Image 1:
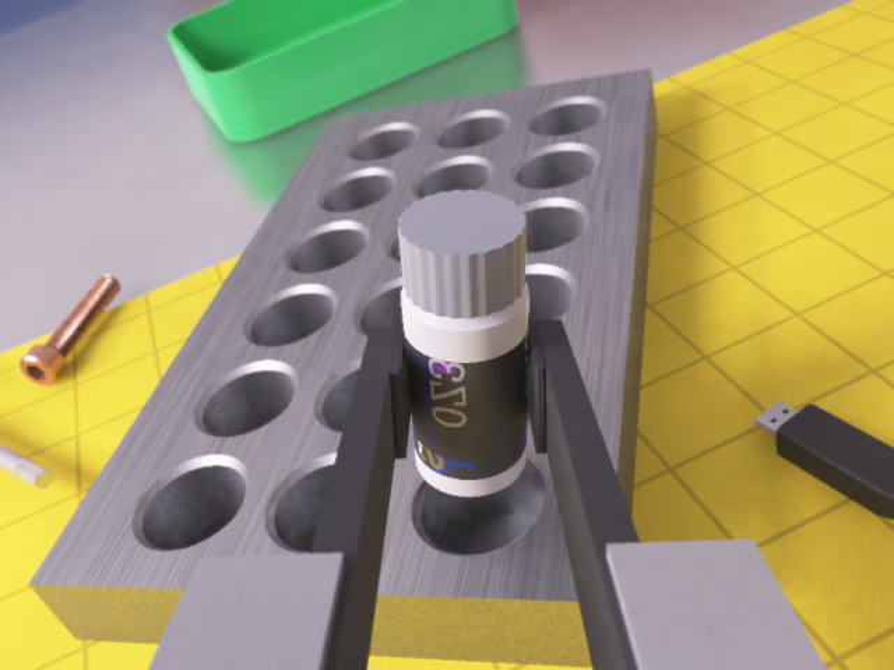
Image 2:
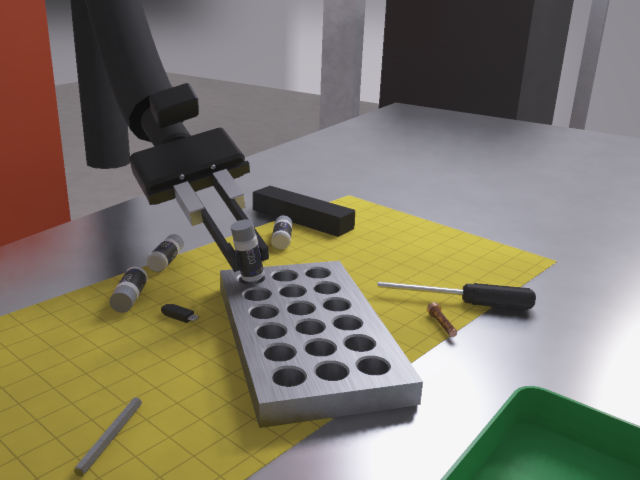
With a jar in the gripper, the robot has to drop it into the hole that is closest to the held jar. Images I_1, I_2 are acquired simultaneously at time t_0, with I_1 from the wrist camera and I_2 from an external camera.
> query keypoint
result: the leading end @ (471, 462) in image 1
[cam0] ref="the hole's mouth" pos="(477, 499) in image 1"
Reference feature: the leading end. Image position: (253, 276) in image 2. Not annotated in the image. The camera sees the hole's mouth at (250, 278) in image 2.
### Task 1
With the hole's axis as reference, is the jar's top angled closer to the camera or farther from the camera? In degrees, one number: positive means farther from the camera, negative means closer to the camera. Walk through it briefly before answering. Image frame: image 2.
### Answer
If it were straight, the jar would be seen about 64° from end-on
It's seen about 60° from end-on
Its top leans 64 - 60 = 4° closer to the camera, so its leading end points farther from the camera
So: -4

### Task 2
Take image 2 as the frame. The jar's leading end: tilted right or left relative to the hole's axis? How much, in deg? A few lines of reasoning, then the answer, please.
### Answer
Leading end at (253, 276)
50 mm back along its center line: (242, 229)
If it were straight, that would be at (253, 227)
The difference has a component of 10.5 px left
At about 1.12 px/mm, that's 10.5 / 1.12 = 9.4 mm
Its top leans asin(9.4 / 50) = 11° that way, so its leading end points right
So: right, 11°

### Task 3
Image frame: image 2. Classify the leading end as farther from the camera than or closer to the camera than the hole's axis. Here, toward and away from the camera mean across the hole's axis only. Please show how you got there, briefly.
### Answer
Image 2: leading end at (253, 276), hole at (250, 278)
Image 1: leading end at (471, 462), hole at (477, 499)
Let g be the gap along the axis, d the offset away from image 2's camera, and s the offset to the right in image 2
s ≈ 2.4 mm
In image 2 it looks 1.3 mm out along the axis: 0.9 g + 0.44 d = 1.3
In image 1 it looks 7.3 mm out along the axis: 0.68 g - 0.6 d + 0.41 s = 7.3
Solving: g = 4.2 mm, d = -5.7 mm
So: closer

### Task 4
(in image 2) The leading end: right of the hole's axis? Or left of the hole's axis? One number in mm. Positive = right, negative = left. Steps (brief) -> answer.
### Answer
Leading end at (253, 276), hole at (250, 278)
Gap along the axis ≈ 4.2 mm
Pushed straight in, it lands at (253, 280)
Its miss has a component of 2.6 px right
Scale that way ≈ 1.07 px/mm
Offset = 2.6 / 1.07 = 2.4 mm
So: 2.4

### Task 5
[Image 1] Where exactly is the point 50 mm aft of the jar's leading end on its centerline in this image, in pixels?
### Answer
(462, 247)

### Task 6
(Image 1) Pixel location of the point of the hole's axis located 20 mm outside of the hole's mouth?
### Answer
(452, 427)

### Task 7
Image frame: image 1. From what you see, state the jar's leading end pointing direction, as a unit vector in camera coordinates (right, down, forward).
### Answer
[0.04, 0.79, 0.61]

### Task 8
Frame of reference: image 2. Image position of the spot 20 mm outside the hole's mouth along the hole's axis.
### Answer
(250, 258)

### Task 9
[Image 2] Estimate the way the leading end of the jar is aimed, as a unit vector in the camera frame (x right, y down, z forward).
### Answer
[0.15, 0.87, 0.47]

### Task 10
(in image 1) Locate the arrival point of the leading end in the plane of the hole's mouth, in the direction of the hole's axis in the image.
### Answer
(476, 476)

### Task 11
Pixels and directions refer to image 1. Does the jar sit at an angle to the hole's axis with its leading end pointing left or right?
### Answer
left
